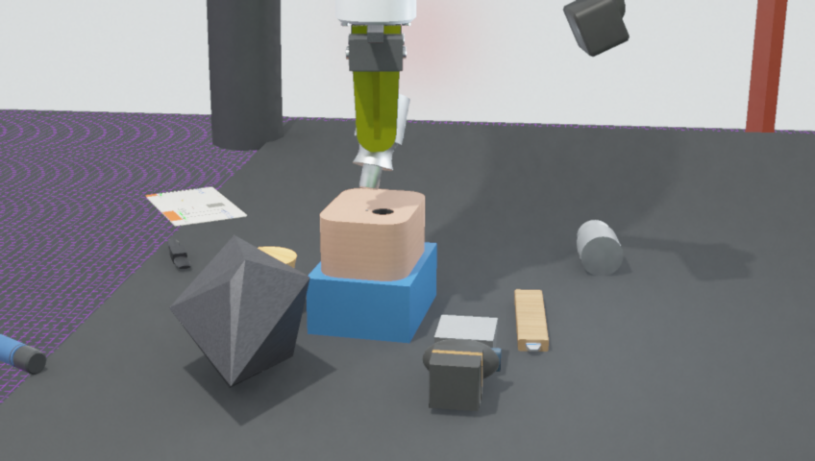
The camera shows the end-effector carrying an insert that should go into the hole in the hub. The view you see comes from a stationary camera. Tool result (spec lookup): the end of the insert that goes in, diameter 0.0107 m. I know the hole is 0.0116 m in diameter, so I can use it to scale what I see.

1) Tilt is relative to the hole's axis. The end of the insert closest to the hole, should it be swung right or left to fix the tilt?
It should be swung right.

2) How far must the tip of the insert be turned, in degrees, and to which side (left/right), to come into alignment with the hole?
11 degrees, right

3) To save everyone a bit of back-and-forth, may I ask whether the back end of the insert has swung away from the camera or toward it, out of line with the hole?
Away

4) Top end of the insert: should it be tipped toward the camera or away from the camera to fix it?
toward

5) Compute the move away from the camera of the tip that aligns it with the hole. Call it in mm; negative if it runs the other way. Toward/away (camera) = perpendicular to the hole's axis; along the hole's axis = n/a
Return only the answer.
-1

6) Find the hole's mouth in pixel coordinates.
[382, 211]

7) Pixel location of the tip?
[368, 188]

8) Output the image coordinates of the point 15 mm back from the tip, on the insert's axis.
[373, 161]

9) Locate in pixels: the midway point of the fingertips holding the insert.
[377, 144]

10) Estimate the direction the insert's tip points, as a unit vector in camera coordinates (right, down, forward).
[-0.19, 0.98, -0.05]

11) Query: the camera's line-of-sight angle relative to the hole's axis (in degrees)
73°

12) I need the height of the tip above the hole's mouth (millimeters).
13 mm

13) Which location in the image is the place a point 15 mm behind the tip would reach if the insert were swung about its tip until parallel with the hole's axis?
[368, 161]

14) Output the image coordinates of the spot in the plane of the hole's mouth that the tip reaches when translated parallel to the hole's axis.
[368, 211]
